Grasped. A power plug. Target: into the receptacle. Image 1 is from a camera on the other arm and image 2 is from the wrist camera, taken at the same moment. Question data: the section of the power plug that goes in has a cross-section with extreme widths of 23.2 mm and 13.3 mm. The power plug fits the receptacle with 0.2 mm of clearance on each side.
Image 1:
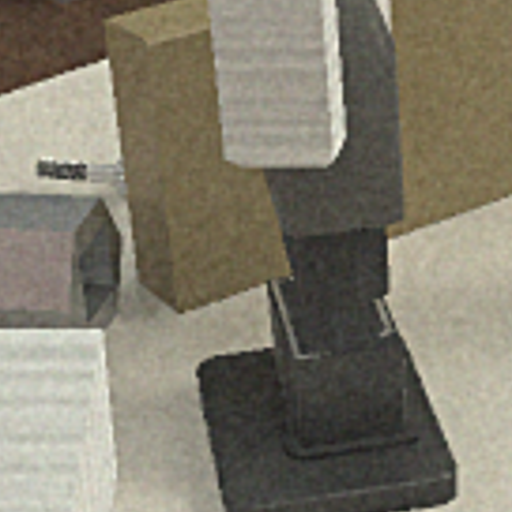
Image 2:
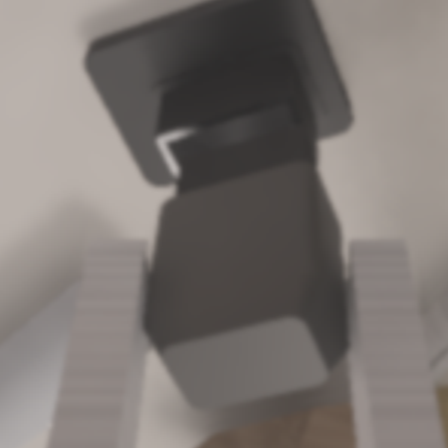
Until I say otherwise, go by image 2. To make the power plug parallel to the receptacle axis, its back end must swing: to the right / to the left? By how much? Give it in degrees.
1° right
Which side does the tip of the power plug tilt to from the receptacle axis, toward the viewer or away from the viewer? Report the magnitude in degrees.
0°
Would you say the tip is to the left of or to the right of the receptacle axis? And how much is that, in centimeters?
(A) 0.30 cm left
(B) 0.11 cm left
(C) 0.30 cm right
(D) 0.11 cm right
C
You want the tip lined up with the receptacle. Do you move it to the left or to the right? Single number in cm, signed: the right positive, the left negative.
-0.30
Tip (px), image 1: [337, 274]
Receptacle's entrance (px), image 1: [332, 311]
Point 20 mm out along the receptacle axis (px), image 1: [323, 194]
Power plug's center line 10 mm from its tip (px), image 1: [333, 217]
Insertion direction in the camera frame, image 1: [0.06, 0.89, 0.46]
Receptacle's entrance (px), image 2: [237, 152]
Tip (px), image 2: [253, 169]
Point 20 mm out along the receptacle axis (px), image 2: [234, 220]
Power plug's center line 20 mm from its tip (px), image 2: [250, 241]
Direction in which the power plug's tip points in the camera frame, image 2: [0.03, -0.60, 0.80]
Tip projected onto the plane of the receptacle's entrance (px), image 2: [253, 154]
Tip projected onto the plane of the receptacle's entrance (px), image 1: [339, 302]
